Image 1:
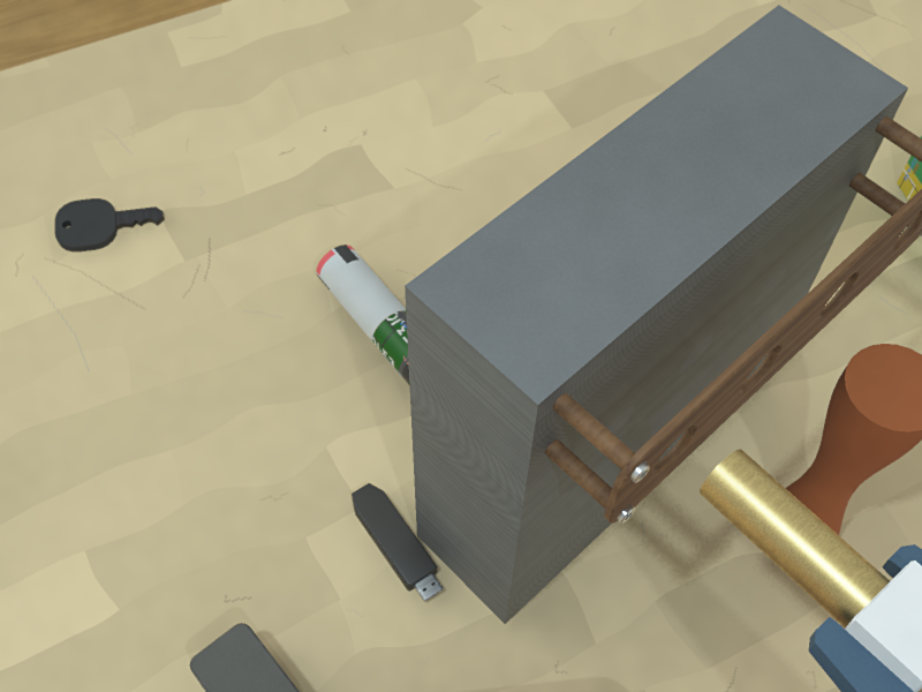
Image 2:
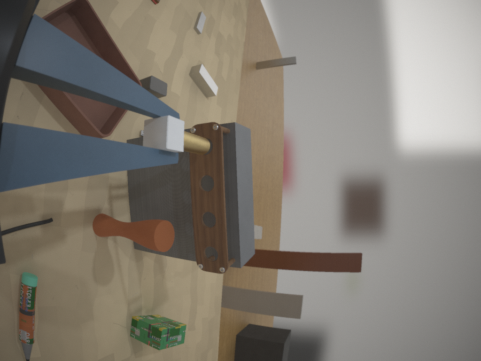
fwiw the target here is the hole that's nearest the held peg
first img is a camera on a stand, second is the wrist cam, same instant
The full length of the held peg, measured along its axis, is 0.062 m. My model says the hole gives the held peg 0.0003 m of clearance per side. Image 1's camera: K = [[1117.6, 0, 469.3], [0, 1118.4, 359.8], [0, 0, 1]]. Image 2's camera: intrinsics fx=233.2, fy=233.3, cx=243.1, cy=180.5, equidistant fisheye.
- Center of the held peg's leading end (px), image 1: (720, 471)
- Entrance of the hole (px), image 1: (675, 449)
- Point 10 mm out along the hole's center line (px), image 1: (706, 477)
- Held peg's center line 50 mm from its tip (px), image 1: (893, 628)
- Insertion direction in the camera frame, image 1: [-0.69, -0.62, 0.36]
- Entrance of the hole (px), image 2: (205, 146)
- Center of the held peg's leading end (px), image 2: (202, 146)
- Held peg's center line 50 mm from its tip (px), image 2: (166, 136)
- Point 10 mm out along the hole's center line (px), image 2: (199, 145)
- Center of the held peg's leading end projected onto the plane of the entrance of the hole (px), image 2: (209, 147)
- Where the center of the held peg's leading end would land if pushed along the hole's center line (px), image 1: (681, 438)
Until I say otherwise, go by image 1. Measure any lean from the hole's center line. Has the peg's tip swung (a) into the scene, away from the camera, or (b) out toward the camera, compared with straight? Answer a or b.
a
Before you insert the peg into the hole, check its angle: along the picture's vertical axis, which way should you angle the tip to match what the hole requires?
Down
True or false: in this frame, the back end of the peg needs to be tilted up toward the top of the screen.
True
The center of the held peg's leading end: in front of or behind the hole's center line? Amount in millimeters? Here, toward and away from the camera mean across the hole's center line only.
In front, 3.4 mm
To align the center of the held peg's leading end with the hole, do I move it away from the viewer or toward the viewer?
Away
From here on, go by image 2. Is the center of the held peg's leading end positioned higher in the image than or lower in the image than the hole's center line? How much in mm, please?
Lower, 0.2 mm
